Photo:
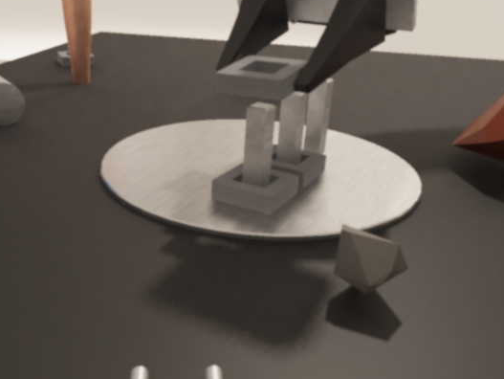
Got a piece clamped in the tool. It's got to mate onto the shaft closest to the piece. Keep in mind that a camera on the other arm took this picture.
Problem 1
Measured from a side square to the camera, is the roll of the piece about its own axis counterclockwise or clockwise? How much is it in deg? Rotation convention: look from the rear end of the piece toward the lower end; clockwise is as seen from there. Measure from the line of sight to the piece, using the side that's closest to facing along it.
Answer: 26.8° clockwise

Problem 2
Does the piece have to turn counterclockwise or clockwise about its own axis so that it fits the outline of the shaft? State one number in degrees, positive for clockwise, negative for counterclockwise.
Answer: 0.0

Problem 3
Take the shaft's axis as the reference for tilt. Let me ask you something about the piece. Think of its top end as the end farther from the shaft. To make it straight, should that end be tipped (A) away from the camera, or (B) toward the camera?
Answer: A

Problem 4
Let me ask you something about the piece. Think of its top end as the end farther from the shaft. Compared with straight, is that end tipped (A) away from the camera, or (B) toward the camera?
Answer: B

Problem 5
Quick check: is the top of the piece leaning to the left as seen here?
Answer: Yes.

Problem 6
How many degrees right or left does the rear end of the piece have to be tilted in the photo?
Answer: 4.8° right.
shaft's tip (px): (261, 105)
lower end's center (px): (264, 86)
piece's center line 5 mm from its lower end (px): (264, 75)
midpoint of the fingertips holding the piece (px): (260, 82)
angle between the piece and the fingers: 69.7°
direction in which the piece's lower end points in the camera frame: [0.05, 0.88, 0.48]
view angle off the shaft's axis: 75.8°

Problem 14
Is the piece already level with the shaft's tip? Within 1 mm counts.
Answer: no
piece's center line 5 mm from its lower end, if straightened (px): (265, 75)
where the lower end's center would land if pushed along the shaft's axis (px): (263, 103)
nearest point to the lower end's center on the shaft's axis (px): (262, 88)
